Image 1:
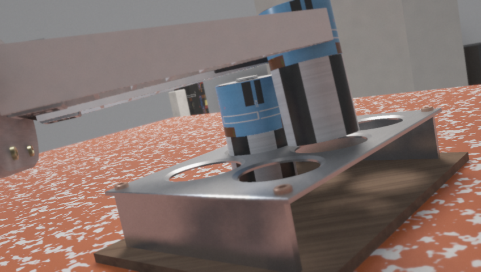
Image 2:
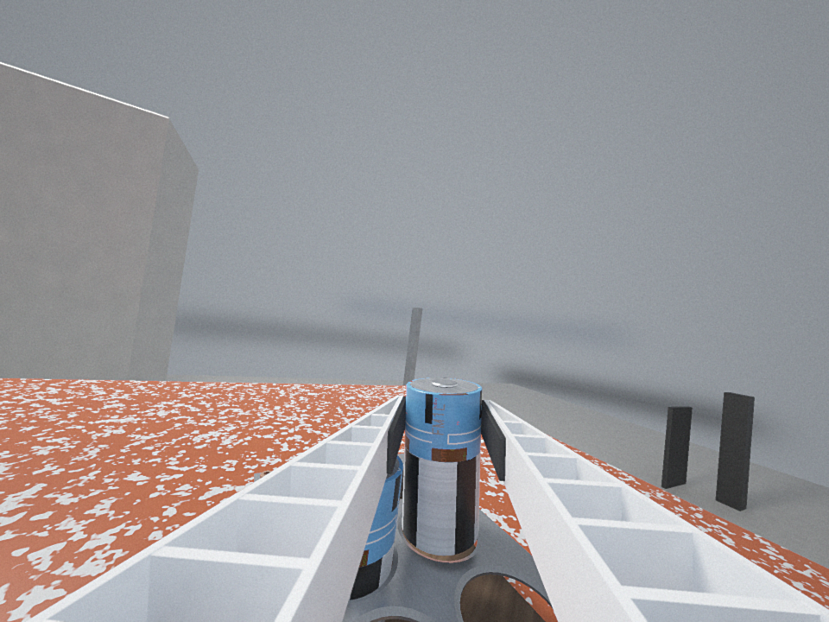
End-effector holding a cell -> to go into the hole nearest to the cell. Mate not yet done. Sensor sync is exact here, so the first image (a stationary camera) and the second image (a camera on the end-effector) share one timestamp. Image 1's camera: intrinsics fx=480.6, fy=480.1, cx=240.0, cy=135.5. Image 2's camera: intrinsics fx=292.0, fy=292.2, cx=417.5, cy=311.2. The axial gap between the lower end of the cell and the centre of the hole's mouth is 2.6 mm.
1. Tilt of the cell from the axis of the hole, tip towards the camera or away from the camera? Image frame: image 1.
towards
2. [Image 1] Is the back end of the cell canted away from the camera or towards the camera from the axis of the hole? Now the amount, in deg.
away, 4.2 deg
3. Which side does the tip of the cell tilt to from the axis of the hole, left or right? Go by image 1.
right
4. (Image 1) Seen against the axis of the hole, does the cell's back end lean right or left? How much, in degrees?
left, 3.1 deg
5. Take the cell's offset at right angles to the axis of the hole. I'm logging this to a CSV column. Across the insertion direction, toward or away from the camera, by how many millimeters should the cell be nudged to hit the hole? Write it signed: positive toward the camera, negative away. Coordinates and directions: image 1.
-1
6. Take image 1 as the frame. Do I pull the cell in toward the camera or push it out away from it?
Push it out away from the camera, 1 mm.
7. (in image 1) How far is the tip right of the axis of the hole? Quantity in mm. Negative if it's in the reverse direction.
-3
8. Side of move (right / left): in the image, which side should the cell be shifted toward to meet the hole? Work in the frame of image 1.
Right
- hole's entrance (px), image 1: (330, 142)
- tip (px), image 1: (323, 138)
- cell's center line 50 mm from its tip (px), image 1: (298, 30)
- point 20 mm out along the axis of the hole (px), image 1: (322, 99)
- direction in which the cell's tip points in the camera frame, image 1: [0.24, 0.97, 0.06]
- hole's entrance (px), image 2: (439, 527)
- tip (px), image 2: (439, 525)
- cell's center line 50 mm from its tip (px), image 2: (443, 409)
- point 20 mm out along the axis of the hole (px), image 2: (444, 482)
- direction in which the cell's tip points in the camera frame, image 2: [-0.03, 1.00, -0.03]
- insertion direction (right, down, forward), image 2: [-0.12, 0.99, -0.04]
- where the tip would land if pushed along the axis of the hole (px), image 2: (439, 532)
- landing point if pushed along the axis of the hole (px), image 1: (324, 143)
